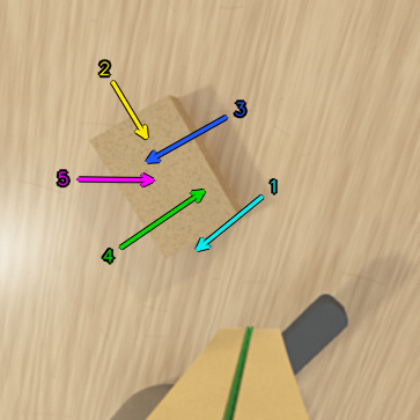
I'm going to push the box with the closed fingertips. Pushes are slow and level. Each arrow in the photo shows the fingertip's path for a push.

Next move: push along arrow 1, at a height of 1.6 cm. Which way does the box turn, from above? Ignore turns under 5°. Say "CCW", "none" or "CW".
CW
